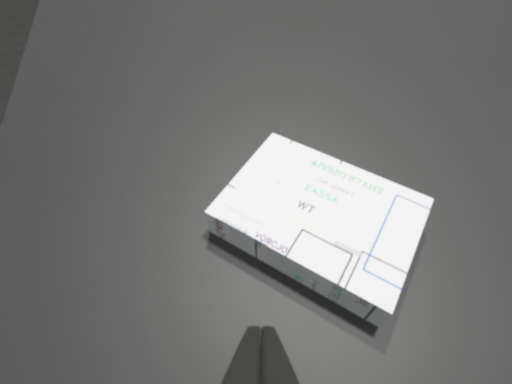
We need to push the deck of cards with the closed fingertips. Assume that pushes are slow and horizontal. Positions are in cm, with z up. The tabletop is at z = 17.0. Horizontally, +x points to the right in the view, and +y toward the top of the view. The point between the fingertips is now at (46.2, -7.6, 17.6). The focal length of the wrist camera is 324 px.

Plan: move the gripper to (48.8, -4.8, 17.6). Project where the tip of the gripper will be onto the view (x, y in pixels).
(321, 260)

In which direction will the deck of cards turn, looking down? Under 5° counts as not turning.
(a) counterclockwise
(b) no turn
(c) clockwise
a
